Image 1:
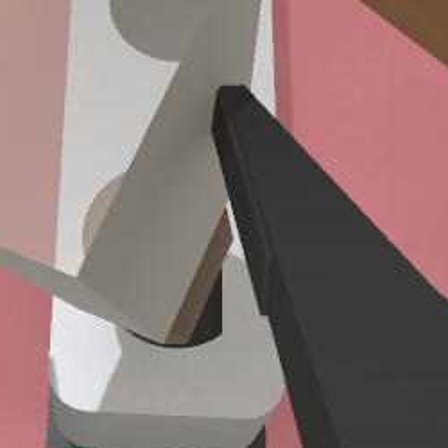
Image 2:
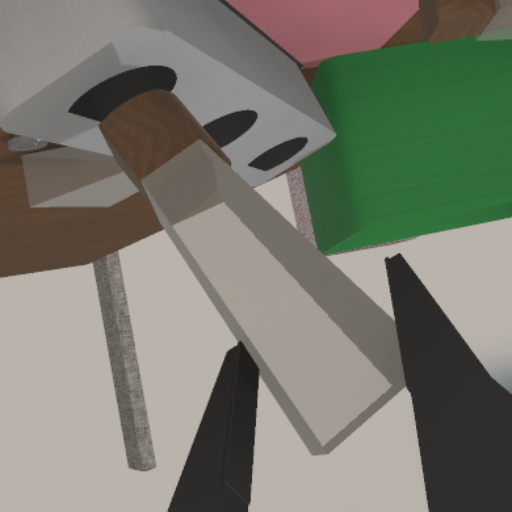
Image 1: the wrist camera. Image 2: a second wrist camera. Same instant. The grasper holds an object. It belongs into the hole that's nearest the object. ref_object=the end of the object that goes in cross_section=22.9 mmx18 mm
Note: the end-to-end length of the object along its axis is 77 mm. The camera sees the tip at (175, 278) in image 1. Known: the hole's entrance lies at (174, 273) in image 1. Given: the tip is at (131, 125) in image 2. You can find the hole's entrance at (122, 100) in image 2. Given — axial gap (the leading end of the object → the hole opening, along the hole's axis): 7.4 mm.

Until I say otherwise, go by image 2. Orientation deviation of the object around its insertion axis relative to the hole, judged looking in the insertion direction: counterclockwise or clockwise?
clockwise
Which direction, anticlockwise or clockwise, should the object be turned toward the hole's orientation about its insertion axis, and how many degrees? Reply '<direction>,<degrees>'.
anticlockwise,23
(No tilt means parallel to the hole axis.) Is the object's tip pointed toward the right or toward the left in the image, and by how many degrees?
Toward the left, 11°
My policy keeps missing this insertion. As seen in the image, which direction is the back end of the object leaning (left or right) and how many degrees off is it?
Right, 11 degrees
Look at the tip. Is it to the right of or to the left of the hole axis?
Left
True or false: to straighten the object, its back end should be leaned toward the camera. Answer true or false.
false
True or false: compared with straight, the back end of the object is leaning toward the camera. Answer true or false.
true
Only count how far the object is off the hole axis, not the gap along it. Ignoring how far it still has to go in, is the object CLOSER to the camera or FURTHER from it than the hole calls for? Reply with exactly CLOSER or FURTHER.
CLOSER
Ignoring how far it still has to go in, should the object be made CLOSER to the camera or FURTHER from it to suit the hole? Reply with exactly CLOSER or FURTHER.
FURTHER
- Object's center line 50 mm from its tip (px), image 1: (123, 141)
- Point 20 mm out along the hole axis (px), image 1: (182, 230)
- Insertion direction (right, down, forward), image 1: [0.02, 0.45, 0.89]
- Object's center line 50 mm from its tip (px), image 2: (278, 306)
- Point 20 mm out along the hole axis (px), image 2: (163, 178)
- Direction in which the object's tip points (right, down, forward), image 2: [-0.64, -0.75, 0.19]
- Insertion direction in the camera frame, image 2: [-0.48, -0.86, 0.17]
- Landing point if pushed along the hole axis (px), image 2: (116, 96)
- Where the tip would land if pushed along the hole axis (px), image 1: (172, 292)
